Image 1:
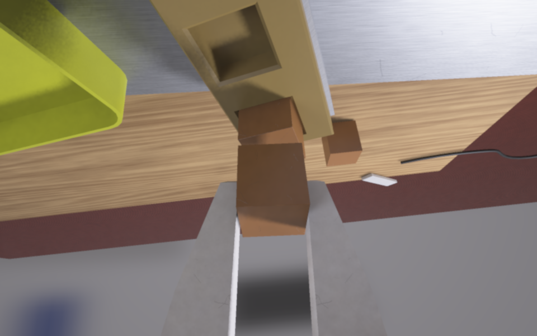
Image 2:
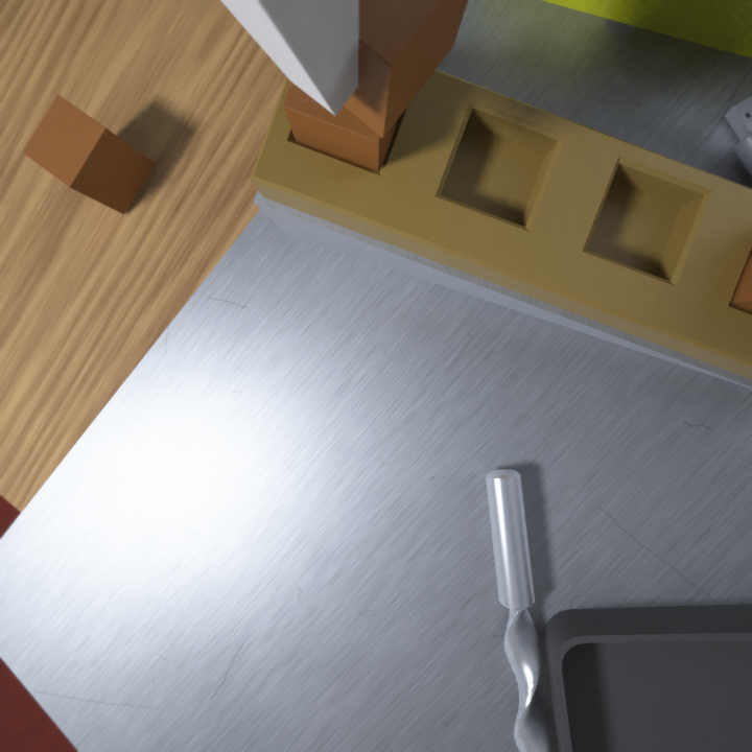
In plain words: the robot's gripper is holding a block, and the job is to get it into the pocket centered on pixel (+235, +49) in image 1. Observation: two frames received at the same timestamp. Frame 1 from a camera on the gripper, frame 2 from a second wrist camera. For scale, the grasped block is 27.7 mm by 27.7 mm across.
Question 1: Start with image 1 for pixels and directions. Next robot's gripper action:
Swing the block's back end 3° further from the camera, pivoting on its leading end. Roll it 18° anticlockwise, as seen from its back end. Move the block 15.4 mm to the left and 38.5 mm nearer to the camera. Then push it straight in.
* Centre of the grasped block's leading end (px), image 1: [270, 163]
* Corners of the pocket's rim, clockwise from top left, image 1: [186, 30], [254, 6], [278, 66], [219, 84]
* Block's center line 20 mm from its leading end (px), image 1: [272, 200]
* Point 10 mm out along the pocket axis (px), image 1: [234, 65]
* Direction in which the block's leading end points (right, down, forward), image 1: [-0.03, -0.80, 0.60]
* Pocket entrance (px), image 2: [500, 165]
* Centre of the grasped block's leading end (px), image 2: [373, 55]
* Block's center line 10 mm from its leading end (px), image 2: [374, 27]
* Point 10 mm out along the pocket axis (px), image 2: [509, 151]
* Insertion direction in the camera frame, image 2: [0.00, -0.04, 1.00]
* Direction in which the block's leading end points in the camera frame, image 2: [-0.04, -0.08, 1.00]
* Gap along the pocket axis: 31.1 mm
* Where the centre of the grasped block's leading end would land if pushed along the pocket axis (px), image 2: [374, 120]
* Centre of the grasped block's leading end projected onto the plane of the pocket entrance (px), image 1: [268, 114]
